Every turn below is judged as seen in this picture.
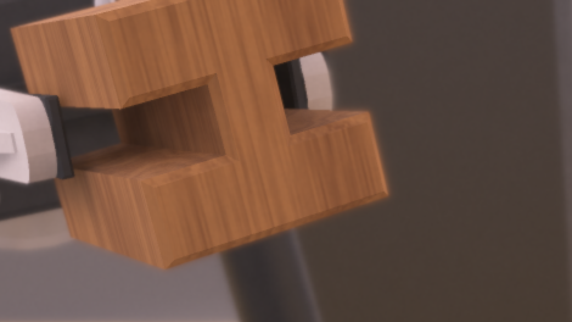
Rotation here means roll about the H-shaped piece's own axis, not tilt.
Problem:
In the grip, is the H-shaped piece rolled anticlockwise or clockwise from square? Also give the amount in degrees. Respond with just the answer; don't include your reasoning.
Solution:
anticlockwise, 4 deg
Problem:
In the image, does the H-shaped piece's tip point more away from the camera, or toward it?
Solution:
toward
